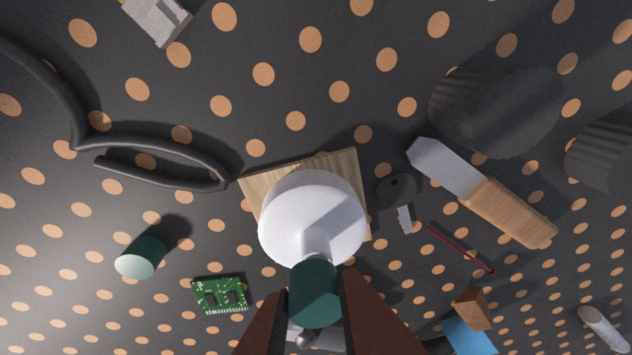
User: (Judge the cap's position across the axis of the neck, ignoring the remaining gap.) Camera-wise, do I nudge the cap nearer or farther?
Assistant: farther
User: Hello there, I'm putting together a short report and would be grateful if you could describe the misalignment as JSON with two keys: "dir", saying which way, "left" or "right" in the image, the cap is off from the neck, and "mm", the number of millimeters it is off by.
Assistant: {"dir": "left", "mm": 2.0}
